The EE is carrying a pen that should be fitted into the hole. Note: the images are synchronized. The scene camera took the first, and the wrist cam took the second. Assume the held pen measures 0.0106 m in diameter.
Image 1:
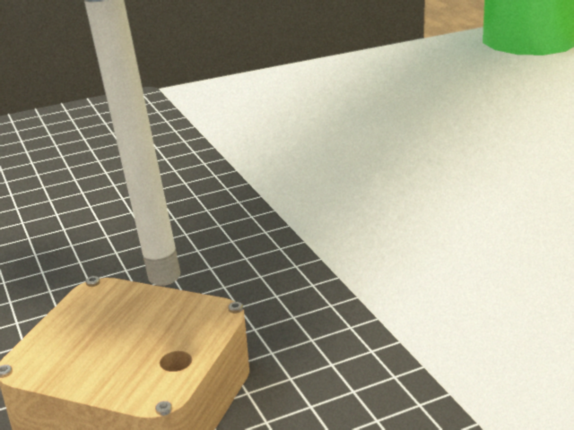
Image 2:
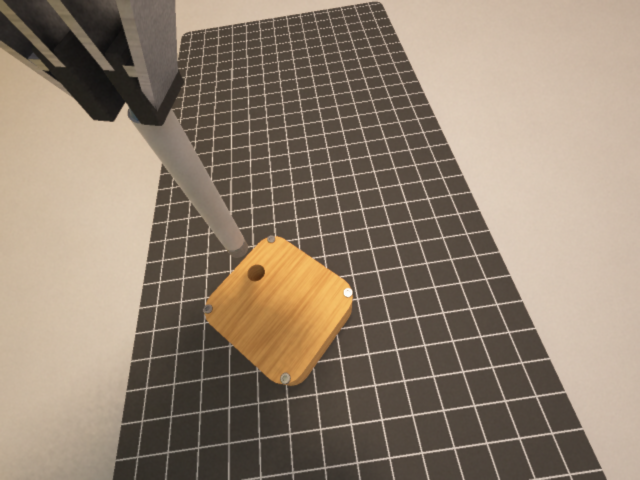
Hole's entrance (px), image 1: [175, 361]
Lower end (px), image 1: [165, 278]
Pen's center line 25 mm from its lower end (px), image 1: [150, 212]
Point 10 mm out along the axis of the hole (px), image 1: [172, 338]
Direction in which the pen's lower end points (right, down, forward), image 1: [0.12, 0.87, 0.47]
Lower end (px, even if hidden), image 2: [238, 249]
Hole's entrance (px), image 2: [256, 272]
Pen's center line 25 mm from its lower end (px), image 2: [225, 228]
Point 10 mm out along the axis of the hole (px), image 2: [251, 266]
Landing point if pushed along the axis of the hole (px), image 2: [255, 272]
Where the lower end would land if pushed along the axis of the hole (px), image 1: [176, 361]

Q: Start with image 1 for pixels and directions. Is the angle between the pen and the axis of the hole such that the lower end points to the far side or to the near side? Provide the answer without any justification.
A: Near side

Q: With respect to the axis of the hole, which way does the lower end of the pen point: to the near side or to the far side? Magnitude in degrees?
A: 1.8° to the near side

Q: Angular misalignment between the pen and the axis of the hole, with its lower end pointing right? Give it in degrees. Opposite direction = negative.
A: 3.6

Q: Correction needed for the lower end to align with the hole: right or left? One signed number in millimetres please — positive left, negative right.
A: 0.4

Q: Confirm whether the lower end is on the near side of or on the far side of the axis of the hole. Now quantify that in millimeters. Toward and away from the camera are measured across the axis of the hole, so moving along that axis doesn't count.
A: 0.1 mm to the near side
